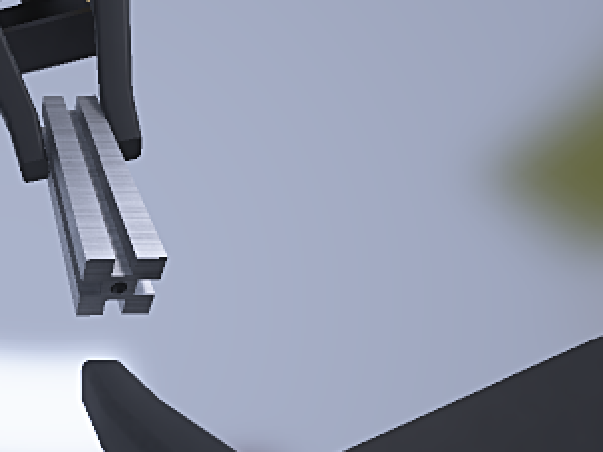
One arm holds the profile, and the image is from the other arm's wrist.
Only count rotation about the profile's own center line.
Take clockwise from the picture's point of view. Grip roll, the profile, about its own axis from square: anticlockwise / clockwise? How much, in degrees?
Clockwise, 12.9°
